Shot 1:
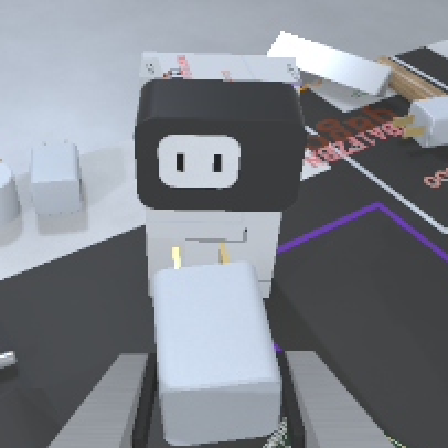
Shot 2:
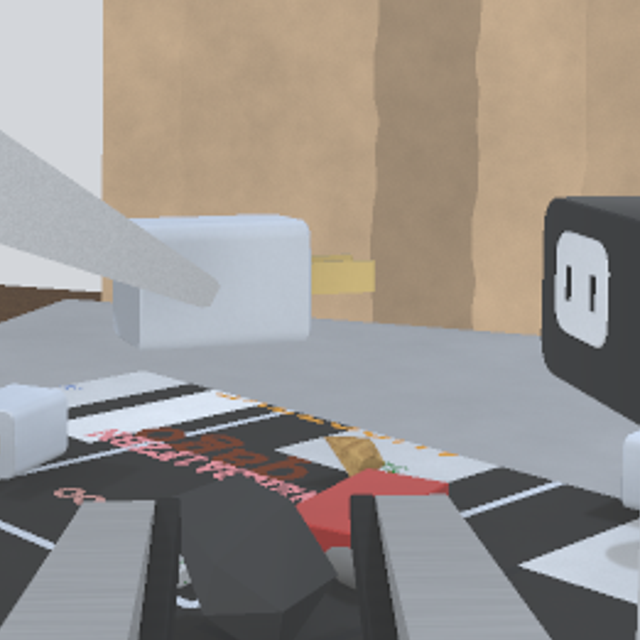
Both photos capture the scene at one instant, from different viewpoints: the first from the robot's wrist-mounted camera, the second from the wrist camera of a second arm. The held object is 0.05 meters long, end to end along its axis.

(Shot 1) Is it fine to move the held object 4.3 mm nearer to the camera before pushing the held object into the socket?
No. That move goes the wrong way. Swing the held object's back end 6 degrees to the left, pivoting on its tip. Roll it 3 degrees clockwise, as seen from its back end. Move the held object 4.3 mm further from the camera. Then slide it straight in.
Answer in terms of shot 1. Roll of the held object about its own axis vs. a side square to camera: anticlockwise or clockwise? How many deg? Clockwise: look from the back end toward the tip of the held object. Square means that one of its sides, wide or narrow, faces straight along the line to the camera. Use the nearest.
Clockwise, 4 degrees
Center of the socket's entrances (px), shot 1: [199, 163]
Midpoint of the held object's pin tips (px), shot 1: [198, 252]
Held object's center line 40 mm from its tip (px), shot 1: [216, 377]
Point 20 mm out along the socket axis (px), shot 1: [198, 200]
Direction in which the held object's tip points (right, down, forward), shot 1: [-0.12, -0.66, 0.74]
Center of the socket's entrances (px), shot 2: [580, 288]
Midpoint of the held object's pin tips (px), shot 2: [363, 272]
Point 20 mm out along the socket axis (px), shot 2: [489, 290]
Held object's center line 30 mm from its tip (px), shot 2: [222, 278]
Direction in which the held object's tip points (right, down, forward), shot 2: [0.96, -0.02, 0.29]
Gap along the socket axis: 47.4 mm
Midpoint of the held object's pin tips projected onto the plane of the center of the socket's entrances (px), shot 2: [581, 268]
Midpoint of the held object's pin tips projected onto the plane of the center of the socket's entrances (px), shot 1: [199, 152]
